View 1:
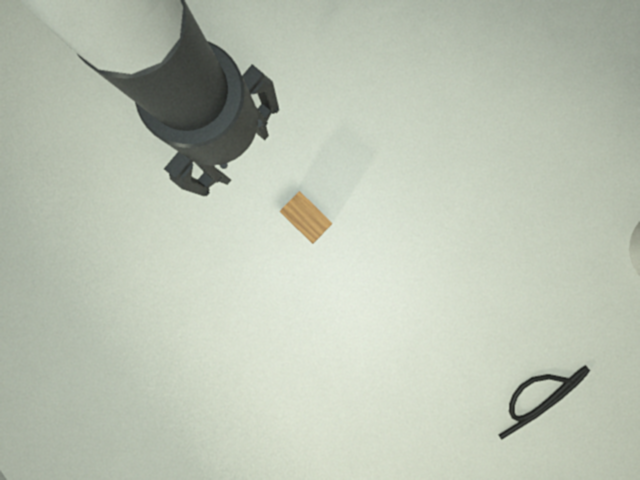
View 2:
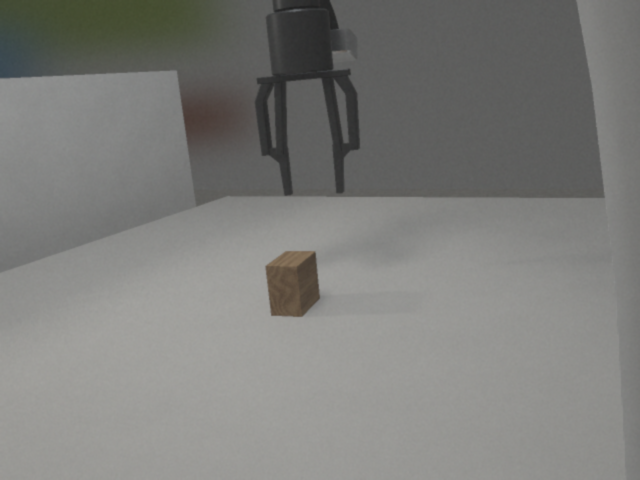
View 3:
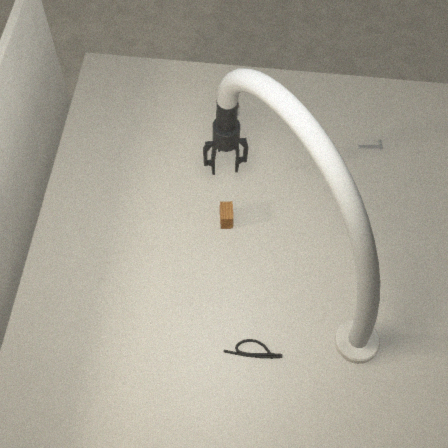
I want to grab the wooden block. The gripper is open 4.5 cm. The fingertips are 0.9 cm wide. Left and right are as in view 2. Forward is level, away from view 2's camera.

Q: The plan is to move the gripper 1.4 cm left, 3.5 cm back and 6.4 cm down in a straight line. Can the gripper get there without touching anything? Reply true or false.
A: true
